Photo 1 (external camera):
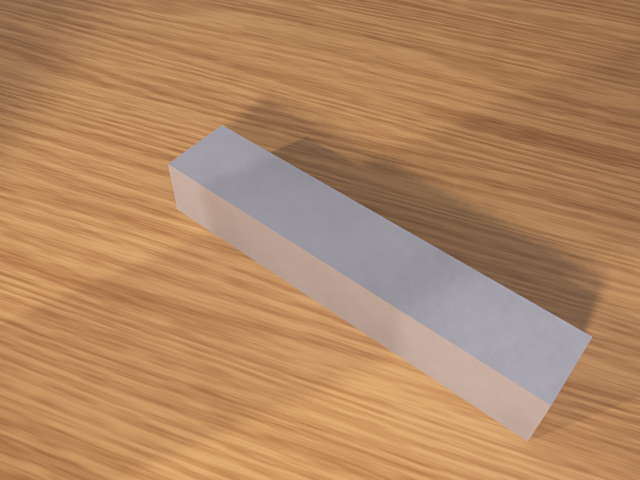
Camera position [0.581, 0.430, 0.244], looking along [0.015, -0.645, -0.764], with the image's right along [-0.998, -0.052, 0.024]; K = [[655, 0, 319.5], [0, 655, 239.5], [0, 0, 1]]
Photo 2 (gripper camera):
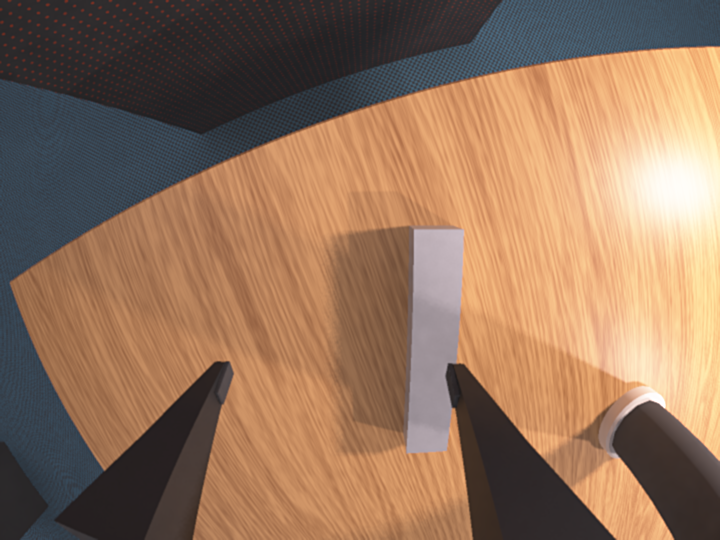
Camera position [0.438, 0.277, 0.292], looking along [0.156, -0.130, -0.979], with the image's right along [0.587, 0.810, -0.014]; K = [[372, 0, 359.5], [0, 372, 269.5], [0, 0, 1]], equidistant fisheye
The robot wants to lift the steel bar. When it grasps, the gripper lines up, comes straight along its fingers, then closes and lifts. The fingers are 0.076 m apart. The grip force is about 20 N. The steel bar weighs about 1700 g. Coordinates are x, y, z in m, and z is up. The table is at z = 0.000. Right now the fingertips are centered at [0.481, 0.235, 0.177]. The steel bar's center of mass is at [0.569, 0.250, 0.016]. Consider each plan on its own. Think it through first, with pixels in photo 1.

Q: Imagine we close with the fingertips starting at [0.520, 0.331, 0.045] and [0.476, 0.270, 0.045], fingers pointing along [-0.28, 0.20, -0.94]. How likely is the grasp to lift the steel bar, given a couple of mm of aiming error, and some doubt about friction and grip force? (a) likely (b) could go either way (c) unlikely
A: Open fingertips: [507, 413] and [600, 270]
Their height above the table: 0.045 m
Way in: clear.
Between the pads: nothing. They close 0.014 m short of it.
Answer: c

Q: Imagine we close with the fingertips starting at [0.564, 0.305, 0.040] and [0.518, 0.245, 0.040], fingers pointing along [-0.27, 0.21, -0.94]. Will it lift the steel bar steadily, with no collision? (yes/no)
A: Open fingertips: [372, 344] and [481, 225]
Their height above the table: 0.040 m
Way in: clear.
Between the pads: nothing. They close 0.008 m short of it.
Answer: no
